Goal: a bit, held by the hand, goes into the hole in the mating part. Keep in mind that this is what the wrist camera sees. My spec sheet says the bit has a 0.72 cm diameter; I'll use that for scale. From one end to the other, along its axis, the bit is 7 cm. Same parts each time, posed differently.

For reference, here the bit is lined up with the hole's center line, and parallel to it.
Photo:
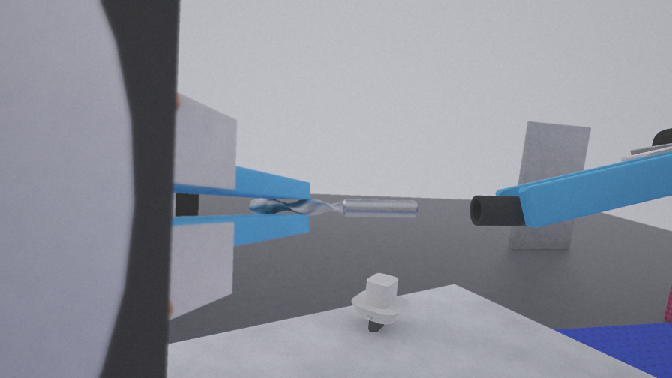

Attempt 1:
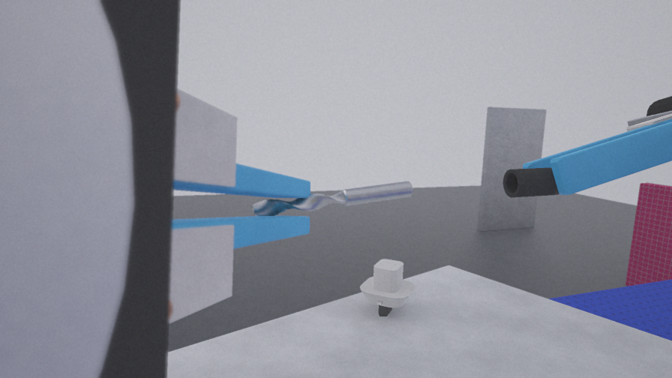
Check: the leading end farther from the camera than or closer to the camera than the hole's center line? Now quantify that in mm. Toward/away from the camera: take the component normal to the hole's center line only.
Farther, 3.4 mm
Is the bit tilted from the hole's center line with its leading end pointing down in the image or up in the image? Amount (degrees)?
Up, 5°
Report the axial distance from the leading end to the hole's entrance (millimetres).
47.5 mm

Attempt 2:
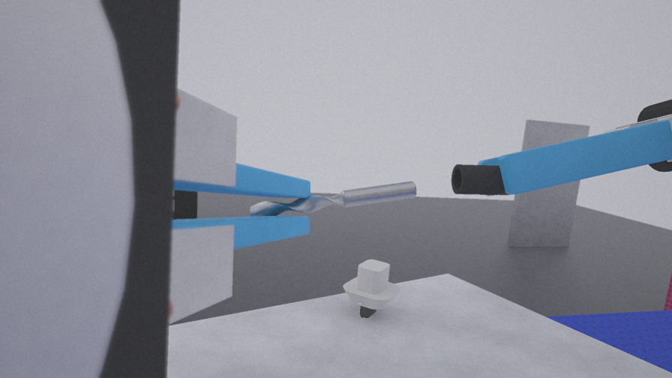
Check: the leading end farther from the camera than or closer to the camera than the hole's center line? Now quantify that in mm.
Closer, 1.4 mm
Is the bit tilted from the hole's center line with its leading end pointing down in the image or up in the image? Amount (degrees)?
Up, 9°
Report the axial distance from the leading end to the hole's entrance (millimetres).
19.1 mm

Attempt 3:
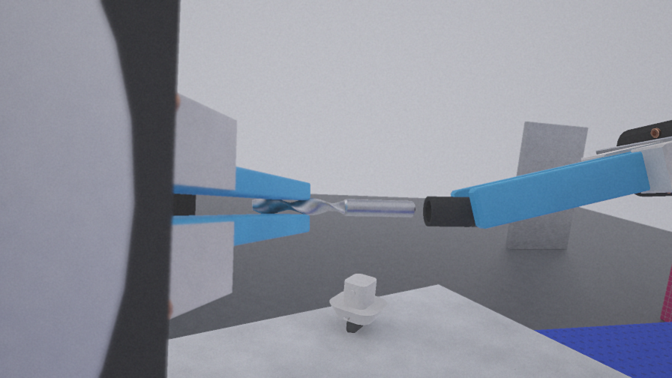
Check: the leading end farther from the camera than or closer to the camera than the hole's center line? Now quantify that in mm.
Farther, 5.3 mm
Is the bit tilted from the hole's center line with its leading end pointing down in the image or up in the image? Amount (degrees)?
0°
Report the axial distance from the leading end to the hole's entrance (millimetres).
5.0 mm

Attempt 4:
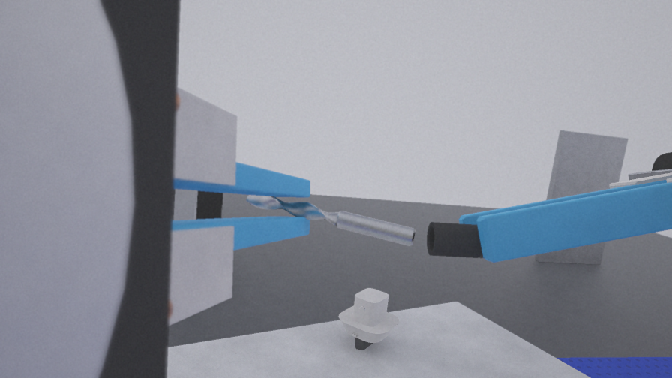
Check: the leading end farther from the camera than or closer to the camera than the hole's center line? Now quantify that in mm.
Farther, 2.0 mm
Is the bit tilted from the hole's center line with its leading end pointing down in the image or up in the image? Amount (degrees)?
Down, 11°
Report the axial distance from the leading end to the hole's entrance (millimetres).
6.4 mm
